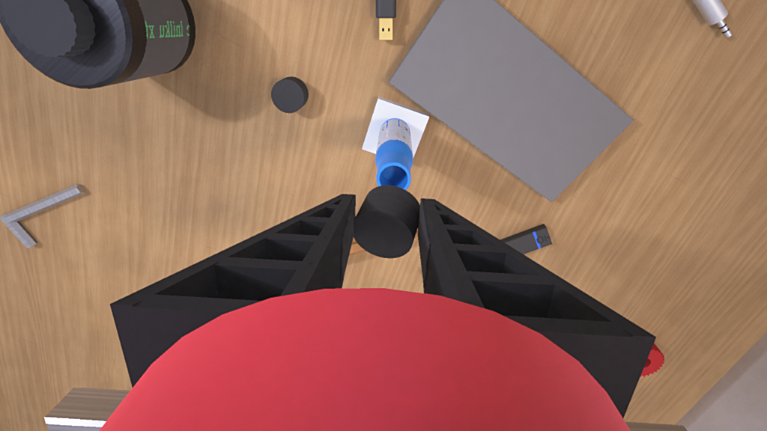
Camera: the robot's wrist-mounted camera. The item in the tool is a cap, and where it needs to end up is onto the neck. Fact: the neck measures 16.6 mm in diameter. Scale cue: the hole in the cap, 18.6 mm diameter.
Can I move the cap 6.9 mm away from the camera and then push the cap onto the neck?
Not yet. Tilt the cap's back end 14 degrees right and 15 degrees towards the camera, pivoting on its leading end. Then make that move, and push it straight on.
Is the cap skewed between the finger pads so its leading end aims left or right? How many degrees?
13 degrees right
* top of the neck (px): [393, 179]
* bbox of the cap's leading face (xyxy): [365, 184, 421, 230]
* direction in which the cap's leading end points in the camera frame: [0.28, -0.64, 0.72]
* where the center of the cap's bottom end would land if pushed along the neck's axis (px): [394, 165]
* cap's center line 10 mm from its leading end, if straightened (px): [392, 221]
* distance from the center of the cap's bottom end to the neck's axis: 6.9 mm
